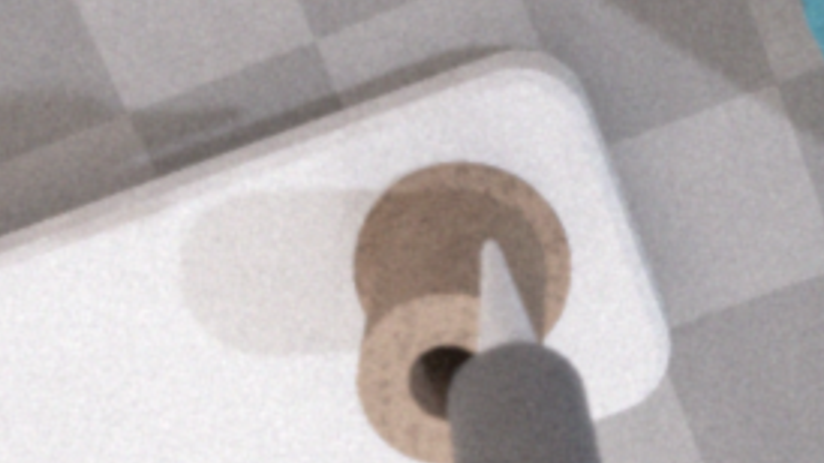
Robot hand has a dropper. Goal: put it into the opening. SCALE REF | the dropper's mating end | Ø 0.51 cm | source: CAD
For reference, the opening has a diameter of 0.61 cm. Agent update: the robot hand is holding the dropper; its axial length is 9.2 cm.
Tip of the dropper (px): [490, 247]
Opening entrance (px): [448, 382]
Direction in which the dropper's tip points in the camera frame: [-0.07, -0.56, 0.82]
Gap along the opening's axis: 1.4 mm
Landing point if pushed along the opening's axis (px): [491, 240]
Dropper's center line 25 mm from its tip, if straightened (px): [477, 385]
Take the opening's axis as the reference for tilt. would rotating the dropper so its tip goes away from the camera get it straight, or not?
yes
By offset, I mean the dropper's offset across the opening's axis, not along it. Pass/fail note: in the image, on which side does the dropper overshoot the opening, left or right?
Right
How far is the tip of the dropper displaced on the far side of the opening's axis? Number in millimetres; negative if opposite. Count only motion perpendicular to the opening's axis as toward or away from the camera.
-11.2
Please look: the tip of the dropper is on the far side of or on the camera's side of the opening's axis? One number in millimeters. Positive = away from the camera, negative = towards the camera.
-11.2
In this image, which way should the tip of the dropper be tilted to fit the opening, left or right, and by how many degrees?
Right, 6.6 degrees
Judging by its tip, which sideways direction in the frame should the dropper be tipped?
Right
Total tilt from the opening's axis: 8.1°
